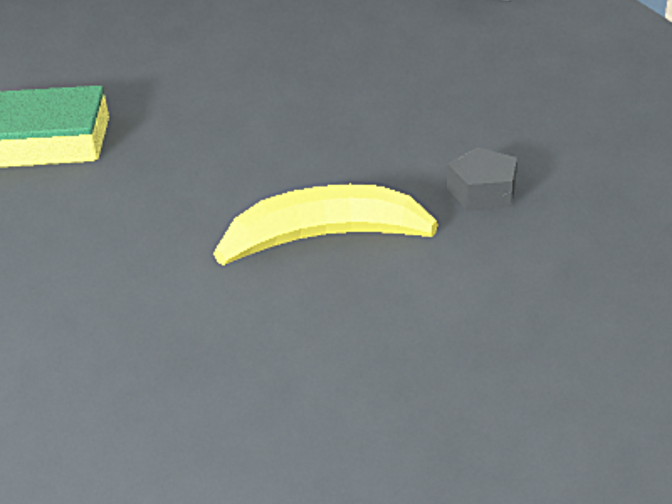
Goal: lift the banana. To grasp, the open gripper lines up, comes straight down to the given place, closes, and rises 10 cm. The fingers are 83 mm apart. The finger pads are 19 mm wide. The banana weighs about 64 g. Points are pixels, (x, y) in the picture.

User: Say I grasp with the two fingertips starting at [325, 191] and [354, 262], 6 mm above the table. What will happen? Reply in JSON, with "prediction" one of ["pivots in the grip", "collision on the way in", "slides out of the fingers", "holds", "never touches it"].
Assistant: {"prediction": "holds"}
